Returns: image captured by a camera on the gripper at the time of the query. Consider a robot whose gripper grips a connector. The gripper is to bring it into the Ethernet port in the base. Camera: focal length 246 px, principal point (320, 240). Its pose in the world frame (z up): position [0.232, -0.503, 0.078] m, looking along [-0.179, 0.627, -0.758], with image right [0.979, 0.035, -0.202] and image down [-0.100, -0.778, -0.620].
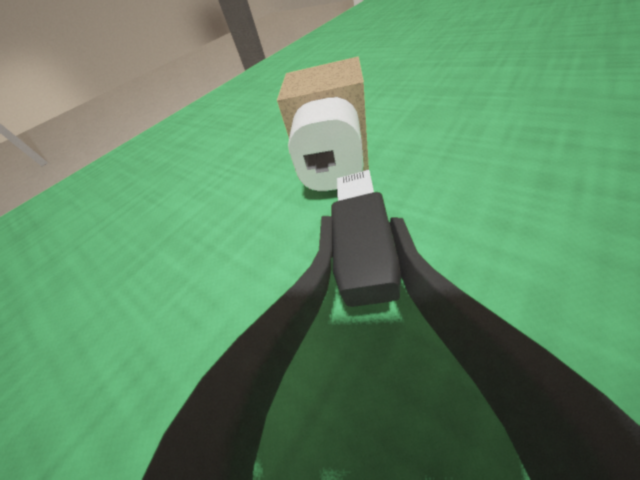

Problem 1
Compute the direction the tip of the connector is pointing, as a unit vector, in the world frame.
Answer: [-0.03, 1.00, -0.03]

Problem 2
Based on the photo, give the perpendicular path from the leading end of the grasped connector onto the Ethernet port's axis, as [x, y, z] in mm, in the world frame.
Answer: [-13.0, 0.0, 2.9]

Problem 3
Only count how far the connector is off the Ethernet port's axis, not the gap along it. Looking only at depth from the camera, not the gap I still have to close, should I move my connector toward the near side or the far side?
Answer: Toward the near side.

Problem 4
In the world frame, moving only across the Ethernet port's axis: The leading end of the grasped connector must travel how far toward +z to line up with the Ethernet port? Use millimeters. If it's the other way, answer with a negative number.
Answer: 2.9

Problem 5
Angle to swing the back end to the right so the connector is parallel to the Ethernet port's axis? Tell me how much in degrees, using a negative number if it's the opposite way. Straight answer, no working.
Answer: -1

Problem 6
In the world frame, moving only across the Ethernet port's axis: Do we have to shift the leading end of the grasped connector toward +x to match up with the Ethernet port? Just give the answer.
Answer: no

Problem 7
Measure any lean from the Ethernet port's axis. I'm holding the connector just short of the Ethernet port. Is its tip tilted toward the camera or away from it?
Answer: Away from the camera.

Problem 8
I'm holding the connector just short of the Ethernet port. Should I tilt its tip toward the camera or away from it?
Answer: Toward the camera.

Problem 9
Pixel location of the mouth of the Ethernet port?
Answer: (319, 160)

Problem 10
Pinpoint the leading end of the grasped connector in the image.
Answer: (354, 181)

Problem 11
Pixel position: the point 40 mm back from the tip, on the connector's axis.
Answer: (367, 272)

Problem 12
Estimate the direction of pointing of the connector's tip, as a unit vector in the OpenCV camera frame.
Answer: [0.01, -0.76, 0.65]

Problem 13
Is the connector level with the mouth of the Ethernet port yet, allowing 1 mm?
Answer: no

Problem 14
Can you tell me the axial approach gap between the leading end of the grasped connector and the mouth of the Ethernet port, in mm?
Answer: 12.6 mm

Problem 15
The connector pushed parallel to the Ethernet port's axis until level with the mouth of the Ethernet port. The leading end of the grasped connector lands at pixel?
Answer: (353, 161)

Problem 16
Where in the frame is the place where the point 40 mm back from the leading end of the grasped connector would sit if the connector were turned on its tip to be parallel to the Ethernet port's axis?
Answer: (362, 275)

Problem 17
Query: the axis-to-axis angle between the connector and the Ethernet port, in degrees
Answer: 2°
